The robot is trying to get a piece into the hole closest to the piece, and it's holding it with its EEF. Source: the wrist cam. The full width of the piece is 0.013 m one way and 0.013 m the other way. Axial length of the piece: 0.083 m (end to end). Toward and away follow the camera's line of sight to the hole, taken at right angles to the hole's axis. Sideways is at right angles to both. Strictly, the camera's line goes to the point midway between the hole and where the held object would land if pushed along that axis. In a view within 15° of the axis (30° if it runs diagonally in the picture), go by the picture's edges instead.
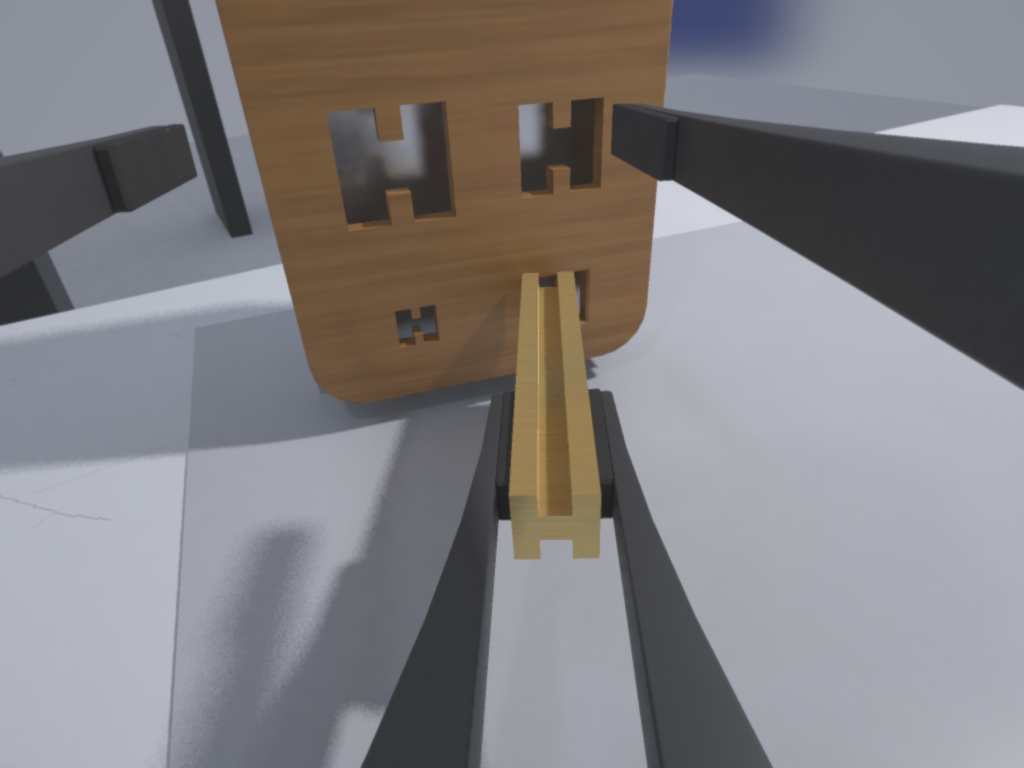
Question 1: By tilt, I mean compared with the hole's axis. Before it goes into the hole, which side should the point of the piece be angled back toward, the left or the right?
It should be angled back toward the left.
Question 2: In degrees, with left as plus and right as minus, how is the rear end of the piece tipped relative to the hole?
+15°
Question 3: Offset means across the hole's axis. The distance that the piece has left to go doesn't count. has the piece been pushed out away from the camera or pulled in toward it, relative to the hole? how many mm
pulled in toward the camera, 6.0 mm
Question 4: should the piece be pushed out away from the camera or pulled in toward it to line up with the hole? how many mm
pushed out away from the camera, 6.0 mm
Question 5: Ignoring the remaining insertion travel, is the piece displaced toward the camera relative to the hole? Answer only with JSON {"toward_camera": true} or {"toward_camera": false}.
{"toward_camera": true}
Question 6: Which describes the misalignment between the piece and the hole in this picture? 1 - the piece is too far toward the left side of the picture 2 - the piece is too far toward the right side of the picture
1
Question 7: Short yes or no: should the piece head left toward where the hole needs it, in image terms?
No
